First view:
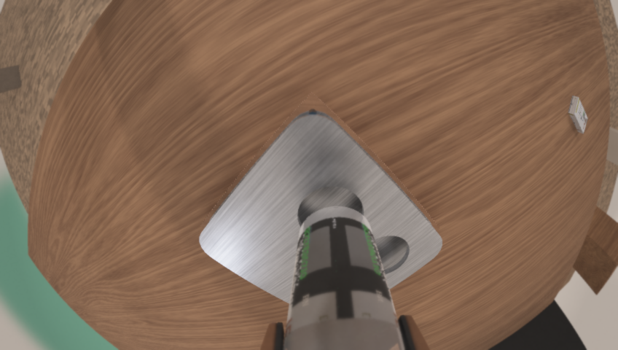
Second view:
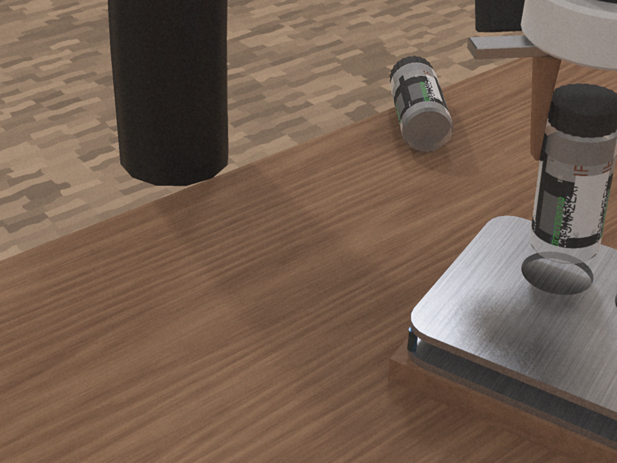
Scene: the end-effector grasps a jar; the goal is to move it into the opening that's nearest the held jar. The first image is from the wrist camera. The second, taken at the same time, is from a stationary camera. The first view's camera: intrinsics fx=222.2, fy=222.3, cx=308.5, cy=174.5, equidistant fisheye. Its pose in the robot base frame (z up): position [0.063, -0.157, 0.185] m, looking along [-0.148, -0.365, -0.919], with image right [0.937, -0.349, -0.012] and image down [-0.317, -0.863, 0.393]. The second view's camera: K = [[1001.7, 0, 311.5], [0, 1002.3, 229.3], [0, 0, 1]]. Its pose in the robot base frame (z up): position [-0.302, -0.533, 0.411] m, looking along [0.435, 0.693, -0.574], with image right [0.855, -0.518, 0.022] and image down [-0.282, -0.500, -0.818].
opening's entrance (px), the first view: [330, 216]
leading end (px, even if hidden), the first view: [335, 235]
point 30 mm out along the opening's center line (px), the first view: [335, 250]
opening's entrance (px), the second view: [557, 272]
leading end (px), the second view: [564, 245]
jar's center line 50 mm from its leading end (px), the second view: [576, 166]
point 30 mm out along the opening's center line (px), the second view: [566, 228]
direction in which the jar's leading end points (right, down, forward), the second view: [0.02, 0.82, 0.57]
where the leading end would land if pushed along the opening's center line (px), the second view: [558, 272]
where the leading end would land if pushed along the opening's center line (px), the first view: [332, 215]
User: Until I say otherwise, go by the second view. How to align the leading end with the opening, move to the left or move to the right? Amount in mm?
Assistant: left, 0.7 mm
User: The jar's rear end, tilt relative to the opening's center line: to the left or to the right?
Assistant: left
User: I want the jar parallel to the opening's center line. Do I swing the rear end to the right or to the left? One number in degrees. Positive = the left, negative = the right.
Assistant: -2.3
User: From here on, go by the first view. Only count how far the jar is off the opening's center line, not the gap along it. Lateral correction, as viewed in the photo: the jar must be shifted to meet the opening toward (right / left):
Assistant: Left
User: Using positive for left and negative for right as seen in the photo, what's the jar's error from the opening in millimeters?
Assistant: -1.0 mm
